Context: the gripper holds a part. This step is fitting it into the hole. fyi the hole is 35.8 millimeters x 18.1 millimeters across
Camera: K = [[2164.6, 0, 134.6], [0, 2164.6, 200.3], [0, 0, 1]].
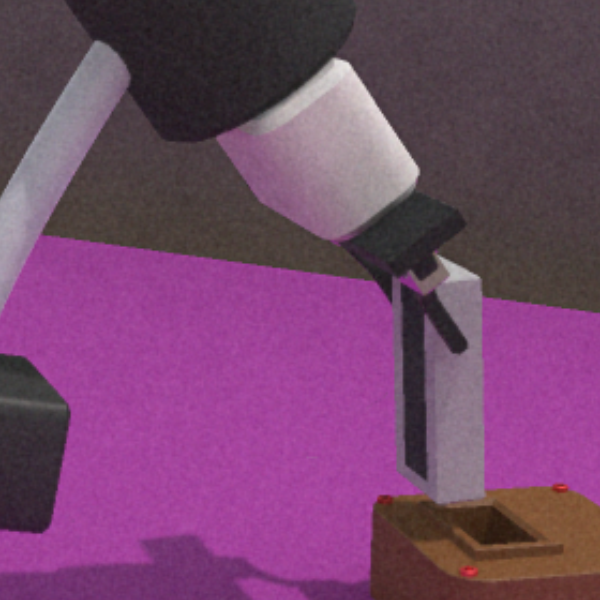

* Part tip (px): [439, 486]
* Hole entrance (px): [488, 521]
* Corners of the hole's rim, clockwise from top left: [435, 504], [492, 500], [543, 539], [484, 543]
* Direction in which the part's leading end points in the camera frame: [0.05, 0.98, 0.19]
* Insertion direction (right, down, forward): [-0.02, 0.98, 0.18]
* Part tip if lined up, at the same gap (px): [489, 496]
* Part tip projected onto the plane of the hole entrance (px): [438, 511]
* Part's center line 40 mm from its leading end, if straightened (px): [445, 354]
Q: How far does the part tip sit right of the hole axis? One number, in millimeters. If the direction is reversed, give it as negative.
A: -14.4
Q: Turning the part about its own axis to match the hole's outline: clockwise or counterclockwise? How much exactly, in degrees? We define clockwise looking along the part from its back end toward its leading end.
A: 0°
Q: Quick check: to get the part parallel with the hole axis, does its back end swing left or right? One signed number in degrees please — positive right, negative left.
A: 3
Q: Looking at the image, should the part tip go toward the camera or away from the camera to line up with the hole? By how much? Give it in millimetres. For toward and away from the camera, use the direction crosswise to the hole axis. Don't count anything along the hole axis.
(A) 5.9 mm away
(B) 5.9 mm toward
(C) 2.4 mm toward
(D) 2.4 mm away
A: B
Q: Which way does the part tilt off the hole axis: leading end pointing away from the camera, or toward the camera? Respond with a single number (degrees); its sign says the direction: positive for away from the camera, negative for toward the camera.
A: 1
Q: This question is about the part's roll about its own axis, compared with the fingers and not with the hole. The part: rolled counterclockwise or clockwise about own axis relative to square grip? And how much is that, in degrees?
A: 0°
